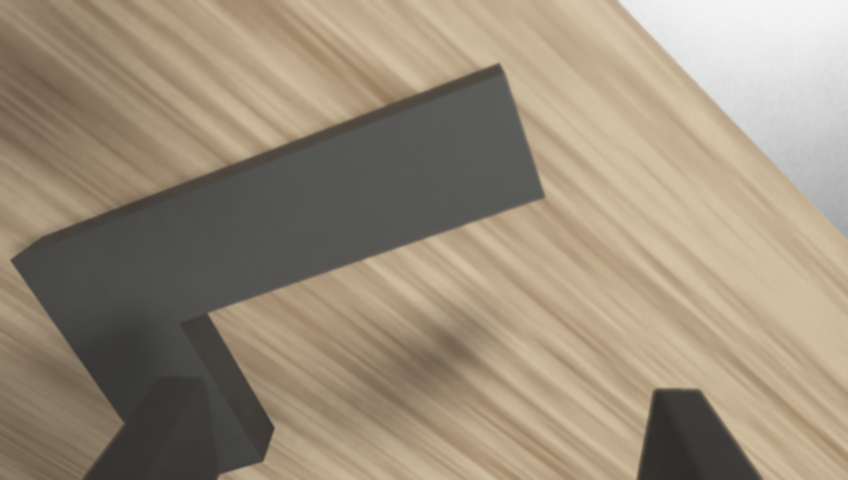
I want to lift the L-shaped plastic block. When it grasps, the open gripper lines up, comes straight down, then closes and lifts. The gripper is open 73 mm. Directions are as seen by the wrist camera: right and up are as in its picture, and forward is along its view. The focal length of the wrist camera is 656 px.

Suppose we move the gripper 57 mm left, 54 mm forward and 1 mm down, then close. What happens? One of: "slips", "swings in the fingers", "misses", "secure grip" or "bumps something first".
secure grip

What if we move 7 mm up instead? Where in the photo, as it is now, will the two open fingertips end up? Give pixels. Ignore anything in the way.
(213, 386) and (643, 396)

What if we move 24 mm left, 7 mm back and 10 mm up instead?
(47, 379) and (507, 390)

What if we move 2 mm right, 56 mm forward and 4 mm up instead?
(293, 351) and (579, 358)
